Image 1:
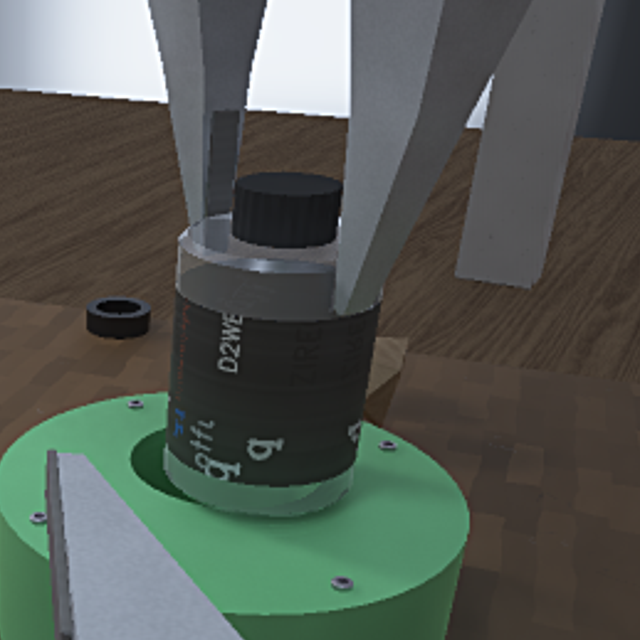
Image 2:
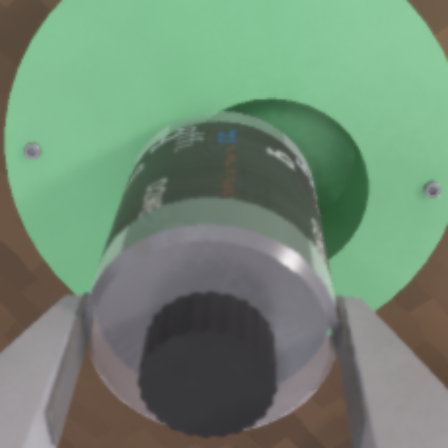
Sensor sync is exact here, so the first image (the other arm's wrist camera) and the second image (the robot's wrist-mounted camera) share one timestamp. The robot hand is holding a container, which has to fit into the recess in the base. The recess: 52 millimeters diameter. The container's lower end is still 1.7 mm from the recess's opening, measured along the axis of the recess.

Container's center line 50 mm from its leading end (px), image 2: (213, 302)
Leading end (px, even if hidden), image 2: (221, 196)
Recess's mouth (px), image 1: (225, 462)
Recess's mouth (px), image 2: (270, 193)
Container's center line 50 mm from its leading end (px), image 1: (276, 293)
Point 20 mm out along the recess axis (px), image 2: (272, 228)
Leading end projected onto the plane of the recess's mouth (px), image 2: (221, 193)

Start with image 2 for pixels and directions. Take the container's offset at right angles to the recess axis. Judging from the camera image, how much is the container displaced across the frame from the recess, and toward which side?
12.7 mm toward the left

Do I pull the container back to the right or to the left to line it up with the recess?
right
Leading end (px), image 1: (255, 475)
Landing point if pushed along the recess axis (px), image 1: (255, 481)
